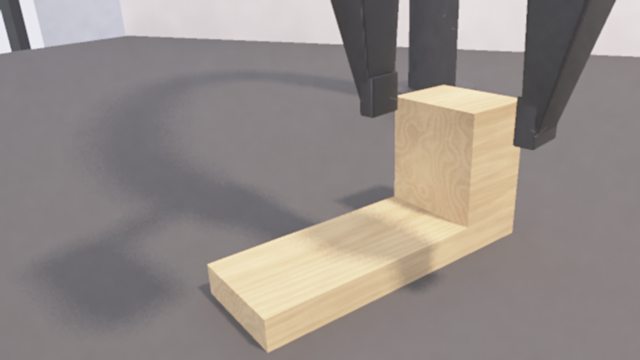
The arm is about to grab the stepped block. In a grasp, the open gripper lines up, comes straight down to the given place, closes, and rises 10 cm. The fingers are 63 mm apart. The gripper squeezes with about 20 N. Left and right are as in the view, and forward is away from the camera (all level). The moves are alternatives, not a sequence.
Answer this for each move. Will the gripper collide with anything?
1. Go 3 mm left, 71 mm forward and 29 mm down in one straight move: Yes.
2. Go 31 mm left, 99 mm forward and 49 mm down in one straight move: Yes.
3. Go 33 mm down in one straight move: No.
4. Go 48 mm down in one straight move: No.
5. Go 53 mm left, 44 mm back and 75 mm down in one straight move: Yes.
